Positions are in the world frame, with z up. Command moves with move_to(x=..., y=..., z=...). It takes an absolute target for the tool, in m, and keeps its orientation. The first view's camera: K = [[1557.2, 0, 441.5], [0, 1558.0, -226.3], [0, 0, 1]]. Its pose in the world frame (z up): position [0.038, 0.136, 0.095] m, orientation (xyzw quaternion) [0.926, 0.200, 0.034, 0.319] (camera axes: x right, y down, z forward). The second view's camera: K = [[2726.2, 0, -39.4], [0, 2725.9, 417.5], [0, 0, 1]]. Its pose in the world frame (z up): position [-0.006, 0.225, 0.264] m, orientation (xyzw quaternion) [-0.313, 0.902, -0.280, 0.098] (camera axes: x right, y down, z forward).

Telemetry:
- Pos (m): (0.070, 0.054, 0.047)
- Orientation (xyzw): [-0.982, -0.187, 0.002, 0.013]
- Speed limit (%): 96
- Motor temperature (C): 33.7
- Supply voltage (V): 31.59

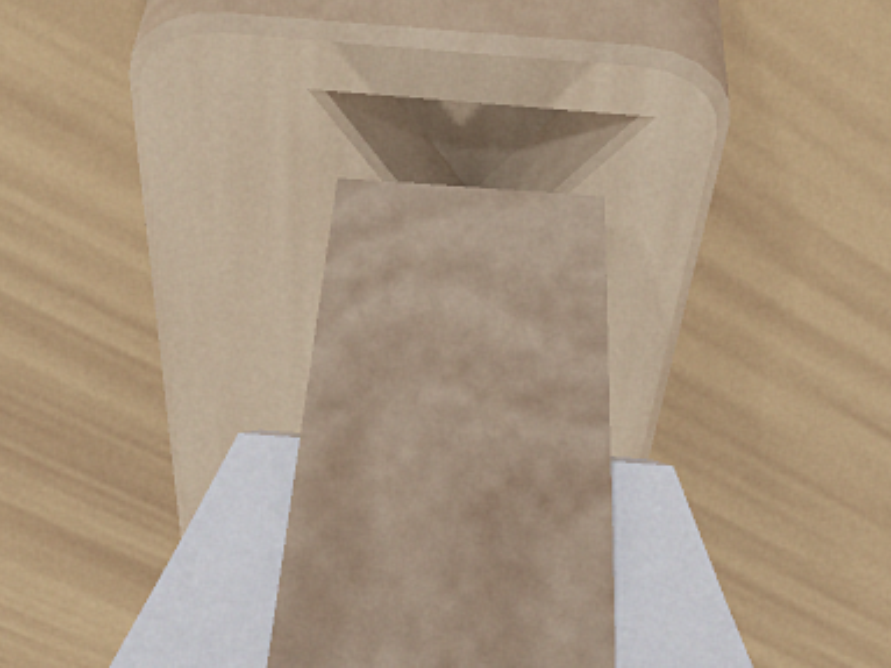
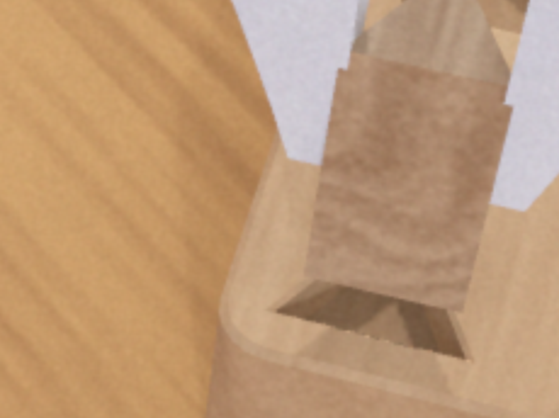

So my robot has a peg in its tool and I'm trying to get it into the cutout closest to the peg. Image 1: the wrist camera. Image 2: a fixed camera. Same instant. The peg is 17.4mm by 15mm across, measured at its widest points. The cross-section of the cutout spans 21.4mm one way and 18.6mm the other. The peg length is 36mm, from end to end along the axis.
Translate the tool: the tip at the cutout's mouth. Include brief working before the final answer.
Now at (0.070, 0.054, 0.047)
Move by (0.000, 0.000, -0.006)
x: 0.070 + 0.000 = 0.070
y: 0.054 + 0.000 = 0.054
z: 0.047 - 0.006 = 0.041
Answer: move_to(x=0.070, y=0.054, z=0.041)

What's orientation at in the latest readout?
[-0.982, -0.187, 0.002, 0.013]
